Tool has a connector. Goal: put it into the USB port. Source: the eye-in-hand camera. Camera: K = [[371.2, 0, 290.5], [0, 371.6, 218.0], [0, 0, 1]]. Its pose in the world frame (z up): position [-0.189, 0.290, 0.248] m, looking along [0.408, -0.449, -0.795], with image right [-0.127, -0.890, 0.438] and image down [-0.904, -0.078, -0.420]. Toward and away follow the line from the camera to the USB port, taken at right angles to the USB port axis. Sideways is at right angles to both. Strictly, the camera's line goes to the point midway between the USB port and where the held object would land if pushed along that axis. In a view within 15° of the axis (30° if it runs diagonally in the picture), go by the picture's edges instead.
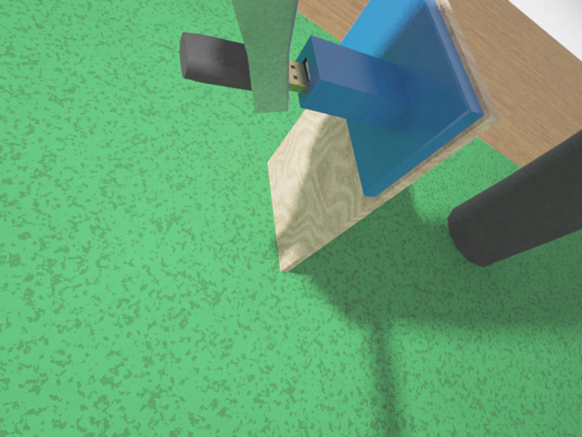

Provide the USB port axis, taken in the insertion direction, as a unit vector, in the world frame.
[0.00, -1.00, 0.00]

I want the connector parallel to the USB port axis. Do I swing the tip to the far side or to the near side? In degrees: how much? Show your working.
Tip at (303, 78)
30 mm back along its center line: (234, 64)
If it were straight, that would be at (233, 58)
The difference has a component of 1.4 px to the near side
At about 0.71 px/mm, that's 1.4 / 0.71 = 2.0 mm
Its tail end leans asin(2.0 / 30) = 4° that way, so its tip points to the far side
Answer: near side, 4°

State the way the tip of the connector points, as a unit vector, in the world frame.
[0.09, -1.00, 0.01]

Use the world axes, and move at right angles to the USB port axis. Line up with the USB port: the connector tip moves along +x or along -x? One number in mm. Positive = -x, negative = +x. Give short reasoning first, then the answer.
Move toward the bottom of the picture ≈ -2.7 mm, along [-0.63, 0.00, -0.77]
Move to the far side ≈ 1.8 mm, along [0.77, 0.00, -0.63]
x: -2.7 × -0.63 + 1.8 × 0.77 = 3.1 mm
Answer: -3.1

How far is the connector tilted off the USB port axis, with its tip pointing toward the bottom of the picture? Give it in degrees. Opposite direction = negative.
-4

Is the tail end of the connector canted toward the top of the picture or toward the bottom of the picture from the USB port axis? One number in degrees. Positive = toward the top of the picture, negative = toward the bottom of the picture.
-4

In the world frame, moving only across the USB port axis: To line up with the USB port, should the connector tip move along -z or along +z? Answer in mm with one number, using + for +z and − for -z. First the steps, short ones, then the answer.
Move toward the bottom of the picture ≈ -2.7 mm, along [-0.63, 0.00, -0.77]
Move to the far side ≈ 1.8 mm, along [0.77, 0.00, -0.63]
z: -2.7 × -0.77 + 1.8 × -0.63 = 0.9 mm
Answer: +0.9
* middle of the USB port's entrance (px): (305, 71)
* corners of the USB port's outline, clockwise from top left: (306, 56), (310, 78), (304, 87), (300, 65)
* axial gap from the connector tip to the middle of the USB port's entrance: 0.7 mm
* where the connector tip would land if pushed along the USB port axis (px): (305, 79)
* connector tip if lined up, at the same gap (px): (303, 71)
